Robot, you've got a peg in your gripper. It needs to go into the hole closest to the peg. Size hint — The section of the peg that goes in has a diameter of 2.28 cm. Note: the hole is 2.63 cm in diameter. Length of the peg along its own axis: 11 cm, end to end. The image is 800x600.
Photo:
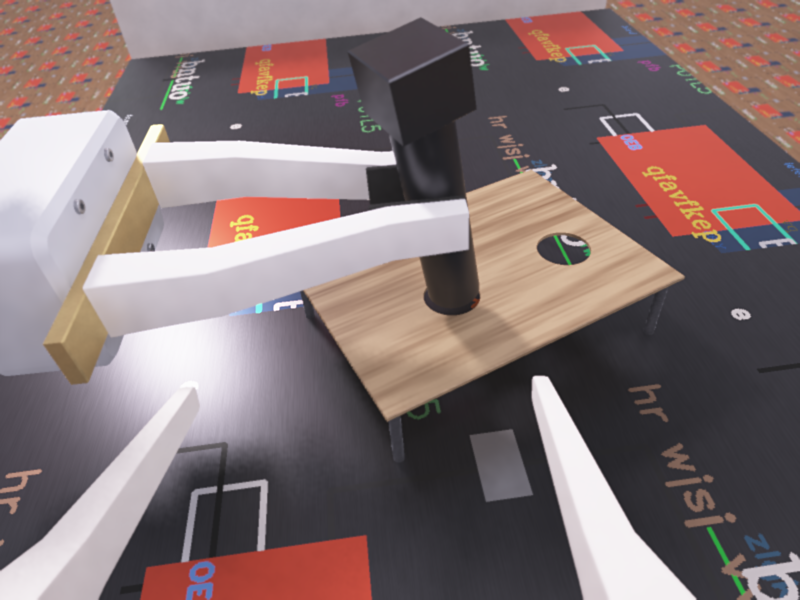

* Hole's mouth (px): x=451, y=295
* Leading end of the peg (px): x=453, y=288
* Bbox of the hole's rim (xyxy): [423, 276, 480, 315]
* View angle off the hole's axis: 47 degrees
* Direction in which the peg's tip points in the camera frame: [0.20, 0.64, 0.74]
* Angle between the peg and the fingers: 82 degrees
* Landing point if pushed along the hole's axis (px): x=453, y=305
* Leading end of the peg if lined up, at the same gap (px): x=451, y=277
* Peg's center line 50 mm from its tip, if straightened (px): x=453, y=190
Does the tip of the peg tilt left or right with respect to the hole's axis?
Right
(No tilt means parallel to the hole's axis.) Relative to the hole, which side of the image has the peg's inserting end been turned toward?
Right
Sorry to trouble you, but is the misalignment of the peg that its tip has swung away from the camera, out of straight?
Yes
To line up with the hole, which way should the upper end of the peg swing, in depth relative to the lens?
Away from the lens
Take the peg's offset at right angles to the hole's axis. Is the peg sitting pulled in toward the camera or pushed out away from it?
Pulled in toward the camera, 6.9 mm.
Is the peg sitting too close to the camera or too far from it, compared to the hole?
Too close
